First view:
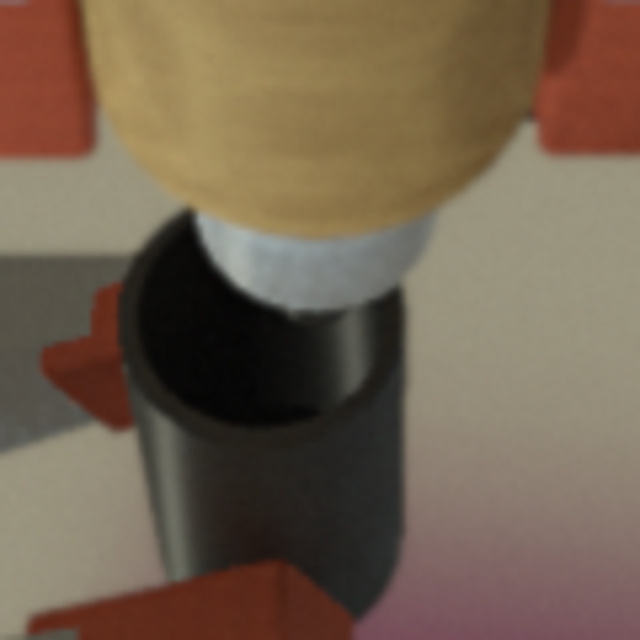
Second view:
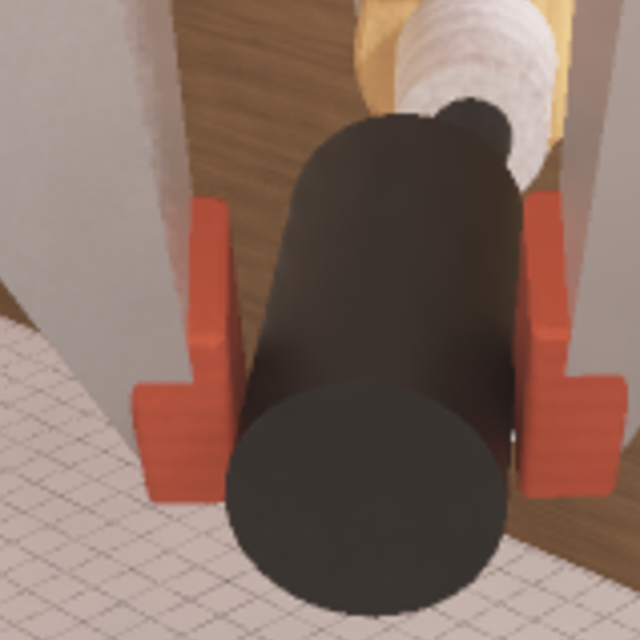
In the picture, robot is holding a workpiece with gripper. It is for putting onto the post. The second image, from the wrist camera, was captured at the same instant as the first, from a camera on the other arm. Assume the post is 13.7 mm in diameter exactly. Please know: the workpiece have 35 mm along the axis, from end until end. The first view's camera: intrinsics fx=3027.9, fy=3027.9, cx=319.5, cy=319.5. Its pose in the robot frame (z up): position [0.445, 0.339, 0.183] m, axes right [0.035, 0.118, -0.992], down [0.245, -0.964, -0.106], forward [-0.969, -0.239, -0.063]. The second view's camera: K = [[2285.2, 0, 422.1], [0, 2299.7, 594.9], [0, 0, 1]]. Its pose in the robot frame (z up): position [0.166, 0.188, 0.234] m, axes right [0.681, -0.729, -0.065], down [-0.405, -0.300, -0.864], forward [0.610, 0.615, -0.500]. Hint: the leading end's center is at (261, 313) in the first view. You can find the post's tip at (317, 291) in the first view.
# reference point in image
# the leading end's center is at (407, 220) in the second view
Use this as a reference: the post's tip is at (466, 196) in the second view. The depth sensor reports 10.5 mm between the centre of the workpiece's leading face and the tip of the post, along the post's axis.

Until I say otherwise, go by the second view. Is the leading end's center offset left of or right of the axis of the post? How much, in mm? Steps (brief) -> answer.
Leading end at (407, 220), post at (466, 196)
Gap along the axis ≈ 10.5 mm
Pushed straight on, it lands at (415, 155)
Its miss has a component of 54.9 px left
Scale that way ≈ 13.24 px/mm
Offset = 54.9 / 13.24 = 4.1 mm
So: left, 4.1 mm
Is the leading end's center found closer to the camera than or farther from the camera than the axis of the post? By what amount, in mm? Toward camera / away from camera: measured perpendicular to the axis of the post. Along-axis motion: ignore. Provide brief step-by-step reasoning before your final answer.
The second view: leading end at (407, 220), post at (466, 196)
The first view: leading end at (261, 313), post at (317, 291)
Let g be the gap along the axis, d the offset away from the second view's camera, and s the offset to the right in the second view
s ≈ -4.1 mm
In the second view it looks 2.0 mm out along the axis: 0.45 g + 0.9 d + 0.02 s = 2.0
In the first view it looks -3.2 mm across the axis (right is positive): 1.0 d + 0.08 s = -3.2
Solving: g = 10.4 mm, d = -2.9 mm
So: closer, 2.9 mm
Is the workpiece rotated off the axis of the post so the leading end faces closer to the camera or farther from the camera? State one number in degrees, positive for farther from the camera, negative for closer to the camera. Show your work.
If it were straight, the workpiece would be seen about 27° from end-on
It's seen about 28° from end-on
Its tail end leans 28 - 27 = 1° farther from the camera, so its leading end points closer to the camera
So: -1
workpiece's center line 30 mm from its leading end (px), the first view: (278, 504)
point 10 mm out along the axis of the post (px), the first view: (318, 370)
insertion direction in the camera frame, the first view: [0.00, -0.44, -0.90]
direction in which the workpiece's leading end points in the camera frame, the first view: [-0.02, -0.42, -0.91]
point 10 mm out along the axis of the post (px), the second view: (461, 259)
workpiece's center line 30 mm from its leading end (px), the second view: (372, 456)
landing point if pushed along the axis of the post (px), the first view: (257, 227)
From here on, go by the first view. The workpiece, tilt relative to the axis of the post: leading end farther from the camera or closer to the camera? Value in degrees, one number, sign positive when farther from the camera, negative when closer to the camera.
-1
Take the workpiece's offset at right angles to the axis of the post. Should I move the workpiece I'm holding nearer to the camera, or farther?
I should move it nearer.
